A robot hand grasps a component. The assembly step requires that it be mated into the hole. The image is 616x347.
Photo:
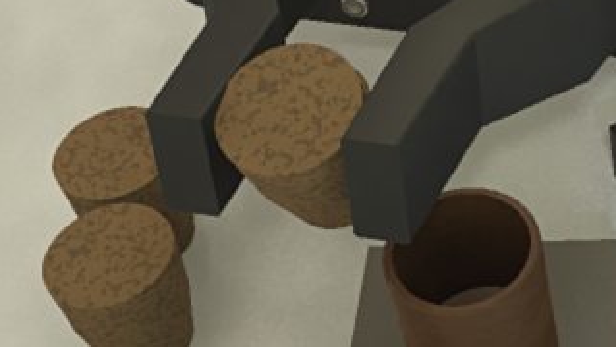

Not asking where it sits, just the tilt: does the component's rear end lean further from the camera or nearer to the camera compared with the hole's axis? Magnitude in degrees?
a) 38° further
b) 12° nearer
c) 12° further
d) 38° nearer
b

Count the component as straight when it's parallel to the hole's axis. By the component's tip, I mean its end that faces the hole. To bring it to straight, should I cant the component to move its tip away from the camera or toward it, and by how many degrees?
Tip toward the camera, 12°

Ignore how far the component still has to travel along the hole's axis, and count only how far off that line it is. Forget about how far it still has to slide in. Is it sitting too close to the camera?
No

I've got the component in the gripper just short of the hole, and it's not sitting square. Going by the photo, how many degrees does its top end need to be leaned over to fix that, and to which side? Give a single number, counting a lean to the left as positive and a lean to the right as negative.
-8°
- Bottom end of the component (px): [338, 183]
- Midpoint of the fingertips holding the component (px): [278, 178]
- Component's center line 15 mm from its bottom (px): [307, 137]
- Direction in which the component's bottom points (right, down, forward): [0.12, 0.54, 0.84]
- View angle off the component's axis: 31°
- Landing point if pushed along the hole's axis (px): [340, 191]
